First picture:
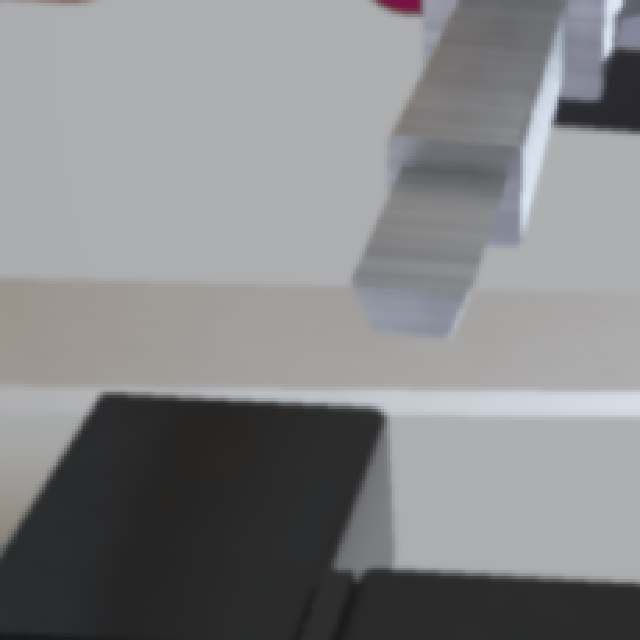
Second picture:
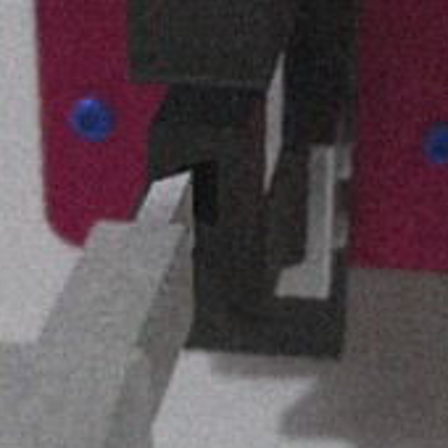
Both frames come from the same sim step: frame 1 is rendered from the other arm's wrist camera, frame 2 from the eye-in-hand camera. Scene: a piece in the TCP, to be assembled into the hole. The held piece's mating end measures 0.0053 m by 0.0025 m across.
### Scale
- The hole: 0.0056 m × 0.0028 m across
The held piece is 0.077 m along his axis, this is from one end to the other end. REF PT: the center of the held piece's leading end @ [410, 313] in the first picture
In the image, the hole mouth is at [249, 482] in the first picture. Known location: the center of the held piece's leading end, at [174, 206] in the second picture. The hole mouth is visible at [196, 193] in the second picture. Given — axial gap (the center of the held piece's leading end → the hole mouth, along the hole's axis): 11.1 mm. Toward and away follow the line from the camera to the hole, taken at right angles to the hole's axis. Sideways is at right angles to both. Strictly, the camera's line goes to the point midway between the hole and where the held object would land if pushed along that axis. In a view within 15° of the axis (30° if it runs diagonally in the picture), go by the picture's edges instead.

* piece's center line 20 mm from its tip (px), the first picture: [487, 105]
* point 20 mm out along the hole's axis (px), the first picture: [373, 208]
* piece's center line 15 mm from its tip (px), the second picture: [129, 307]
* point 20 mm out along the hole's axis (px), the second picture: [146, 316]
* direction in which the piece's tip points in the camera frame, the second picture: [0.02, -0.43, 0.90]
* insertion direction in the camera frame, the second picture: [0.02, -0.43, 0.90]
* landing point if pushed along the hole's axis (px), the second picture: [200, 147]
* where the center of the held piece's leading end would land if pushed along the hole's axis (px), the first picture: [347, 483]

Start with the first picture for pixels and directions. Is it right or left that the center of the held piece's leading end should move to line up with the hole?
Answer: left

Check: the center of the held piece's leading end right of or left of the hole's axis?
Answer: right

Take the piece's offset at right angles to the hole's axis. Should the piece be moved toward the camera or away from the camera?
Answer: away from the camera
